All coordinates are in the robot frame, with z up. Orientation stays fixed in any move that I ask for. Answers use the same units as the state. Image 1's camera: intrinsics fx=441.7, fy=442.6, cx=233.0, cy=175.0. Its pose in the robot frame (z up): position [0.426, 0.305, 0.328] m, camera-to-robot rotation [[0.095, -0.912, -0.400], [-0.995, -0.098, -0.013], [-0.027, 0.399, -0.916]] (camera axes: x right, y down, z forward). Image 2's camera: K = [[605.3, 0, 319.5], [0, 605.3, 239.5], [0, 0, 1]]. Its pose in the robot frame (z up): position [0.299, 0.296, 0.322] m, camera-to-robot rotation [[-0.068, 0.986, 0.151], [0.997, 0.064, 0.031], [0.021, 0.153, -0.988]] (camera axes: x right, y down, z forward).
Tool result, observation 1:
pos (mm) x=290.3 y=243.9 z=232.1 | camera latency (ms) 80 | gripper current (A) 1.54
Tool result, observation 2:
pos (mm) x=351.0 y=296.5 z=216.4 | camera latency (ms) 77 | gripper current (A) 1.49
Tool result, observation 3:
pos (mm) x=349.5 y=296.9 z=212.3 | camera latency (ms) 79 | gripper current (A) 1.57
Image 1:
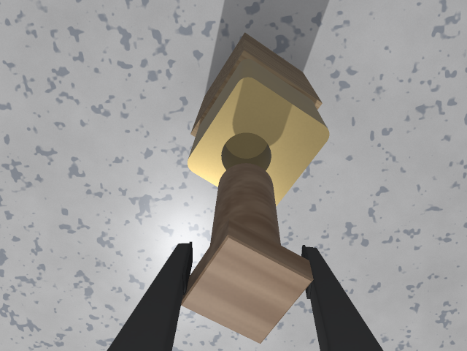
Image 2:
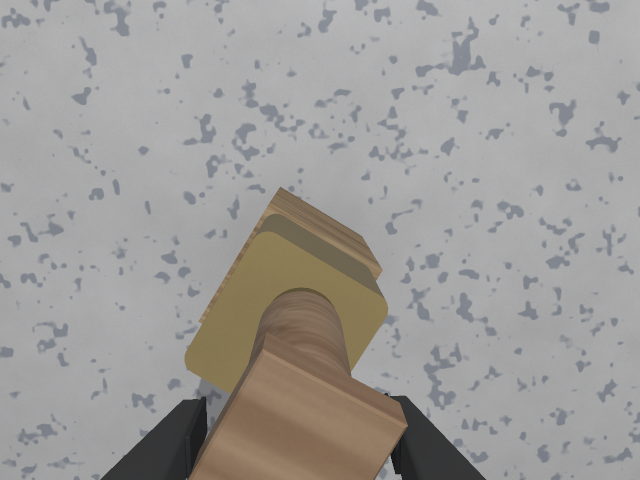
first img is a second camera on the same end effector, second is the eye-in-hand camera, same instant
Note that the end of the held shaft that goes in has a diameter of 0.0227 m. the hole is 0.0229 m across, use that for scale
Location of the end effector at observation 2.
x=351.0 y=296.5 z=216.4
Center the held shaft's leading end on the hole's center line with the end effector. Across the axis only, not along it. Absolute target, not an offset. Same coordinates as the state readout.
x=354.3 y=297.2 z=212.3
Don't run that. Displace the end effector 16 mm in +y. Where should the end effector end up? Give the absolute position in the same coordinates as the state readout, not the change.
x=349.5 y=312.9 z=212.3
